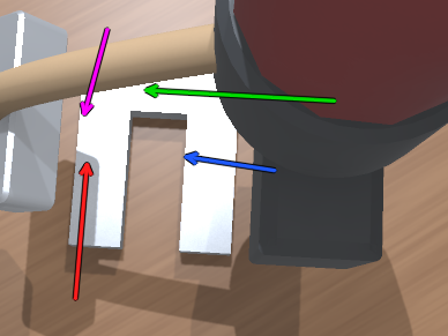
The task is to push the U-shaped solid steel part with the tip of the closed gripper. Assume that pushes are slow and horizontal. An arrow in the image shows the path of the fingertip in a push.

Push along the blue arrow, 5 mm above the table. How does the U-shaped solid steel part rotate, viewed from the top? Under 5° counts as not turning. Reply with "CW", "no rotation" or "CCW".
no rotation
